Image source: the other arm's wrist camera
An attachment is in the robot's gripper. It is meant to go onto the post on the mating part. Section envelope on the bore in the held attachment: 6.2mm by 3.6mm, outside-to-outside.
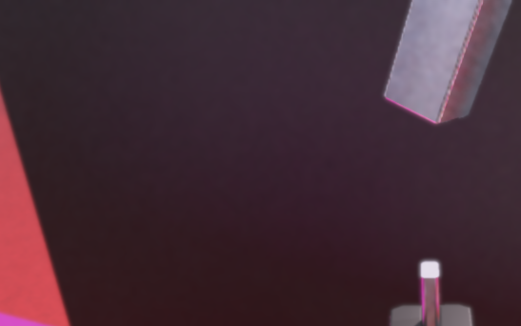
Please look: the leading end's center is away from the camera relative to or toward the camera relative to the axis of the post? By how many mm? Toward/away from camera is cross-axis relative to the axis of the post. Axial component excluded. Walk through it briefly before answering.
Leading end at [427, 107], post at [429, 269]
Gap along the axis ≈ 28.3 mm
Pushed straight on, it lands at [430, 275]
Its miss has a component of 5.5 px toward the camera
Scale that way ≈ 2.9 px/mm
Offset = 5.5 / 2.9 = 1.9 mm
So: toward, 1.9 mm
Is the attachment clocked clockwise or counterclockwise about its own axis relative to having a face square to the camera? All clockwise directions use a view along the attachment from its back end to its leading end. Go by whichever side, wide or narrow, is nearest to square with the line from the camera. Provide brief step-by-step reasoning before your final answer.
Across its leading end, its midline runs from [401, 94] to [454, 120]
Square to the camera, that would run from [397, 96] to [456, 118]
So it's rolled about 22° clockwise
So: clockwise
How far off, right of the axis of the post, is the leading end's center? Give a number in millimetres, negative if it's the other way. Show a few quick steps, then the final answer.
Leading end at [427, 107], post at [429, 269]
Gap along the axis ≈ 28.3 mm
Pushed straight on, it lands at [430, 275]
Its miss has a component of 0.9 px right
Scale that way ≈ 5.75 px/mm
Offset = 0.9 / 5.75 = 0.2 mm
So: 0.2
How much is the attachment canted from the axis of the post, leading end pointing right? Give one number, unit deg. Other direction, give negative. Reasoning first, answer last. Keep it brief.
Leading end at [427, 107]
10 mm back along its center line: [451, 36]
If it were straight, that would be at [425, 32]
The difference has a component of 25.5 px right
At about 7.33 px/mm, that's 25.5 / 7.33 = 3.5 mm
Its back end leans asin(3.5 / 10) = 20° that way, so its leading end points left
So: -20
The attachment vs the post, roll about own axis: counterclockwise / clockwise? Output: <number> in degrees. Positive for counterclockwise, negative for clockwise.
-27
